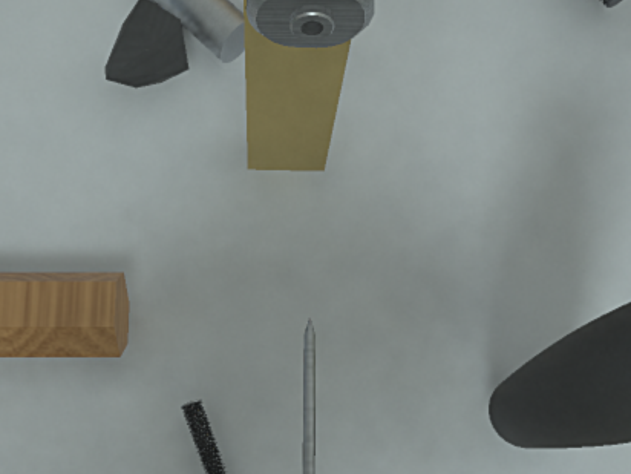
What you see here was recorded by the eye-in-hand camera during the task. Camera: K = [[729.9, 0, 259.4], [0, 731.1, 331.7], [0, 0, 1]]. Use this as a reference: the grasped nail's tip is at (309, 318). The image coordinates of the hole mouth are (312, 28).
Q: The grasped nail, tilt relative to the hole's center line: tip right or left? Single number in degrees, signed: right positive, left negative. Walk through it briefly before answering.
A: Tip at (309, 318)
20 mm back along its center line: (309, 428)
If it were straight, that would be at (309, 428)
The difference has a component of 0.1 px left
At about 5.69 px/mm, that's 0.1 / 5.69 = 0.0 mm
Its tail end leans asin(0.0 / 20) = 0° that way
Answer: 0

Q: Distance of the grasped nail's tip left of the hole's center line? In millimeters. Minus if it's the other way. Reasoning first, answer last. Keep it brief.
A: Tip at (309, 318), hole at (312, 28)
Gap along the axis ≈ 59.5 mm
Pushed straight in, it lands at (311, 31)
Its miss has a component of 0.7 px left
Scale that way ≈ 5.0 px/mm
Offset = 0.7 / 5.0 = 0.1 mm
Answer: 0.1

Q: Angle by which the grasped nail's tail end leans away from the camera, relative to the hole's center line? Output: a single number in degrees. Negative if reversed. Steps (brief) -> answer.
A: If it were straight, the grasped nail would be seen about 76° from end-on
It's seen about 76° from end-on
Its tail end leans 76 - 76 = 0°
Answer: 0

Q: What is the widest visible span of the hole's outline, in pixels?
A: 23

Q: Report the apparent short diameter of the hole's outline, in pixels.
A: 14

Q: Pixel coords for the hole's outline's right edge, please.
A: (323, 28)

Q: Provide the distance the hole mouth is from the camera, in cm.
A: 15.8 cm

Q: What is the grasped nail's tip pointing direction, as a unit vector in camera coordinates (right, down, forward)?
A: [0.02, -0.97, 0.22]

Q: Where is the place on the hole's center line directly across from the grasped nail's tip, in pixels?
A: (310, 316)
